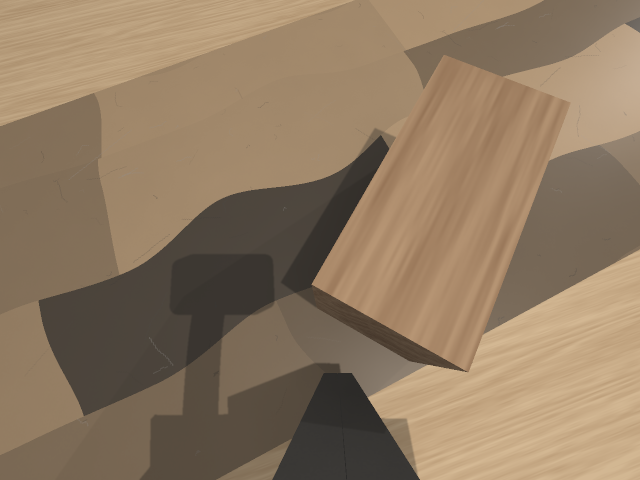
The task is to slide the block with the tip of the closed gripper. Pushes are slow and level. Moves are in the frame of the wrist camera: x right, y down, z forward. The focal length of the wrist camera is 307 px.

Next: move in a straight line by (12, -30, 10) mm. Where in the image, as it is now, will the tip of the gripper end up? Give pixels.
(362, 309)

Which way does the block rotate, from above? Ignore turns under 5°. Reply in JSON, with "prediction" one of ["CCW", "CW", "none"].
{"prediction": "none"}

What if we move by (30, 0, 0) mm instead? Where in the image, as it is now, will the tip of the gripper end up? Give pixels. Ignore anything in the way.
(408, 385)

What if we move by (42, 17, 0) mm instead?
(438, 426)
